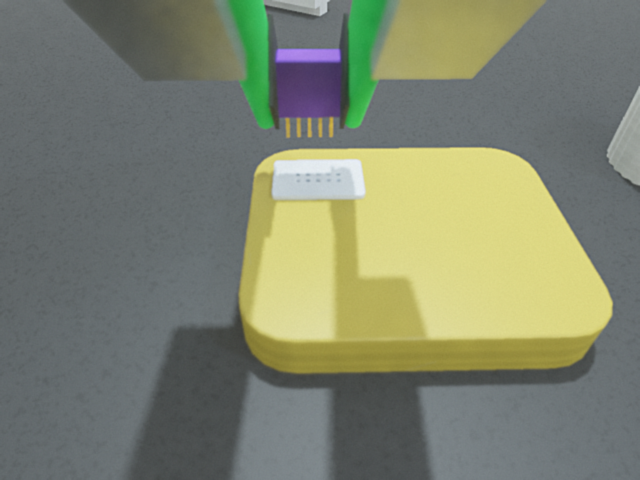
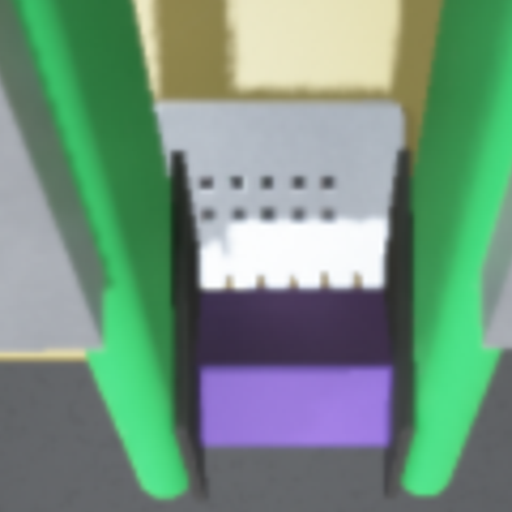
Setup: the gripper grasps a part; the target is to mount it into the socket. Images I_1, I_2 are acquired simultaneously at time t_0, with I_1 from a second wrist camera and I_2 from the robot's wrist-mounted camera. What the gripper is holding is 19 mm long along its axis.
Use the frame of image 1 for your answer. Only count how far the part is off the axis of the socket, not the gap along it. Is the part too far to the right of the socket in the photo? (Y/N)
N

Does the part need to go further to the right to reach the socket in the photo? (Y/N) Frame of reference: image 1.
Y

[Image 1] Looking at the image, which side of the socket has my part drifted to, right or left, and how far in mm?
Left, 2.0 mm

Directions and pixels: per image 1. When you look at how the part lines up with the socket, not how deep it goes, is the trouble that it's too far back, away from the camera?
Yes

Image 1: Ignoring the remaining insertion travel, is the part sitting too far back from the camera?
Yes.

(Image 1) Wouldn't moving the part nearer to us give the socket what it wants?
Yes
